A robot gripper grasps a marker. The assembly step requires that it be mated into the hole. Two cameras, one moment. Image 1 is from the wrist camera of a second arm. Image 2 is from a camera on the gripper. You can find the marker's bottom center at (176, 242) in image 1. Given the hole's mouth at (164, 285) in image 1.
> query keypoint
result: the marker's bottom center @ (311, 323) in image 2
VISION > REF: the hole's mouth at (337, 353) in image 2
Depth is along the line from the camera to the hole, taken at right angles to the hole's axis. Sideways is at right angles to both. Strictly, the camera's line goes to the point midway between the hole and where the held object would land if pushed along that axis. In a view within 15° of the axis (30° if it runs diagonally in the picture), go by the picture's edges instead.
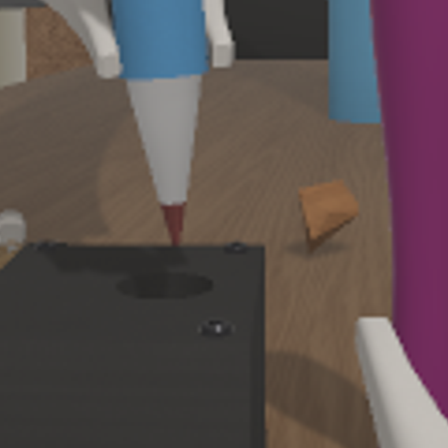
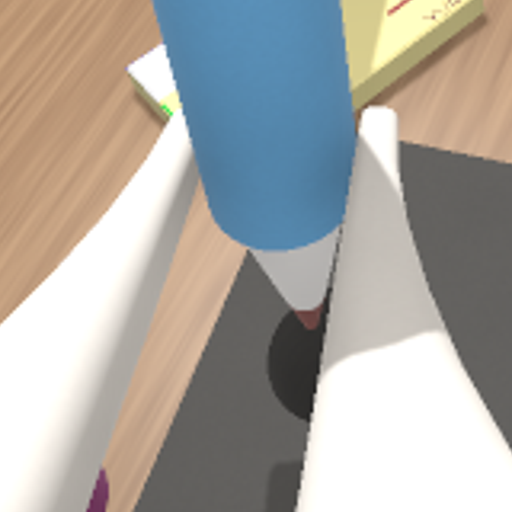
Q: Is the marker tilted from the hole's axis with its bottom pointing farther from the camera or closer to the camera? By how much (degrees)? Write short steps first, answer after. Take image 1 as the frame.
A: If it were straight, the marker would be seen about 76° from end-on
It's seen about 75° from end-on
Its top leans 76 - 75 = 1° closer to the camera, so its bottom points farther from the camera
Final answer: farther, 1 degree

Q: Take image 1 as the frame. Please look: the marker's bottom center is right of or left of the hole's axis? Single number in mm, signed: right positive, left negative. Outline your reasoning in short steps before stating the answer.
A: Bottom at (176, 242), hole at (164, 285)
Gap along the axis ≈ 7.9 mm
Pushed straight in, it lands at (176, 285)
Its miss has a component of 11.9 px right
Scale that way ≈ 5.43 px/mm
Offset = 11.9 / 5.43 = 2.2 mm
Final answer: 2.2
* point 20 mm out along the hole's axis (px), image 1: (162, 178)
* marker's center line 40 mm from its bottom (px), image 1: (159, 25)
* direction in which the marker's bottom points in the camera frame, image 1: [0.07, 0.99, 0.15]
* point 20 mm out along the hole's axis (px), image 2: (313, 278)
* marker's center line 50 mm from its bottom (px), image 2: (263, 73)
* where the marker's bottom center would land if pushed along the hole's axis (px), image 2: (320, 351)
